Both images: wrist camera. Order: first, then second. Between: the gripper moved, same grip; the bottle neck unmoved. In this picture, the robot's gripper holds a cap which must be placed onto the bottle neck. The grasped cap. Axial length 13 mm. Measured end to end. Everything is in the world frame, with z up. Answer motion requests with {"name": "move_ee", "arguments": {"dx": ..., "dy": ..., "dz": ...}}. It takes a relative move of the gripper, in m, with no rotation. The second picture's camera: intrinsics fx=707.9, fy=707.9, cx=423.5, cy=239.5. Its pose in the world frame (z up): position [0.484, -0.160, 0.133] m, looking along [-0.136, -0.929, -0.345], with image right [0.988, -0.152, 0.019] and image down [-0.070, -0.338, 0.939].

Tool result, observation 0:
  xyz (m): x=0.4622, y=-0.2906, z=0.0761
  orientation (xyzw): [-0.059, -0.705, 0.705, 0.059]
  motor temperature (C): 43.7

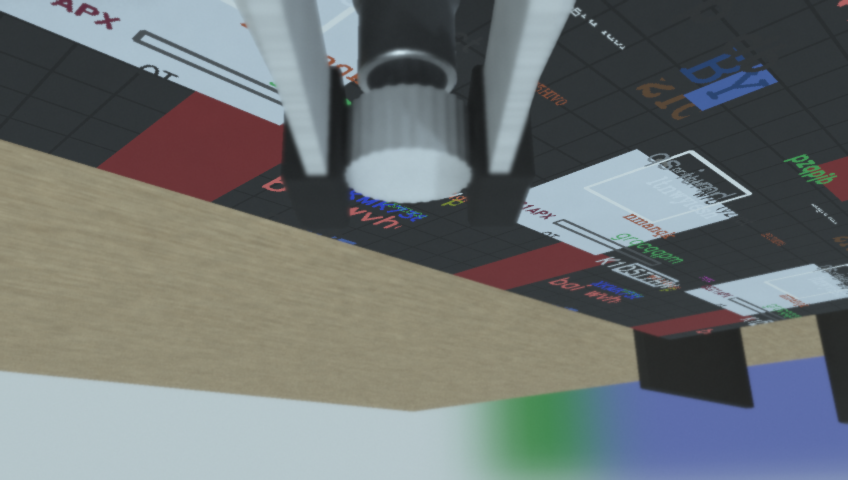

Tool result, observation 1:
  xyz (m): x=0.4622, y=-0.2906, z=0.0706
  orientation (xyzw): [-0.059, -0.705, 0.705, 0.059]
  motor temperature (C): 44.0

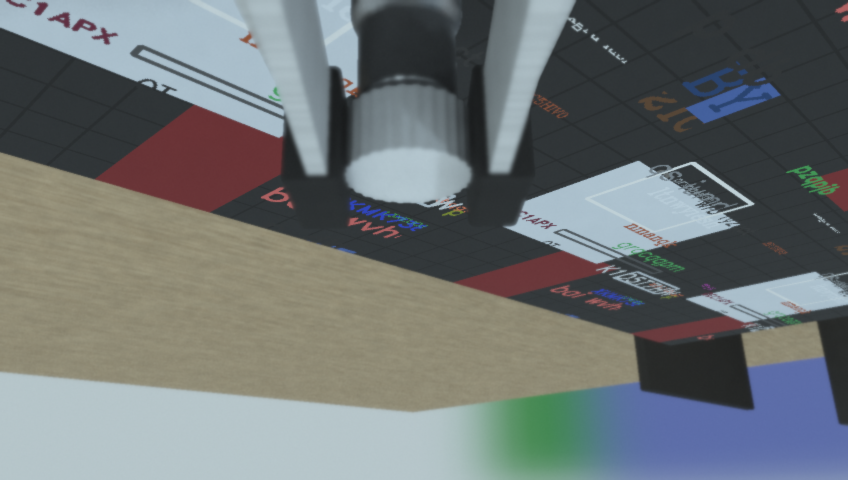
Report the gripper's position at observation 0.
x=0.4622, y=-0.2906, z=0.0761
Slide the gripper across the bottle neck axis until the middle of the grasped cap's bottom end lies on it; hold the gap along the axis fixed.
{"name": "move_ee", "arguments": {"dx": 0.0000, "dy": -0.0002, "dz": 0.0000}}
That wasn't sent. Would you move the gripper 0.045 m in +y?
{"name": "move_ee", "arguments": {"dx": 0.0000, "dy": 0.0450, "dz": 0.0000}}
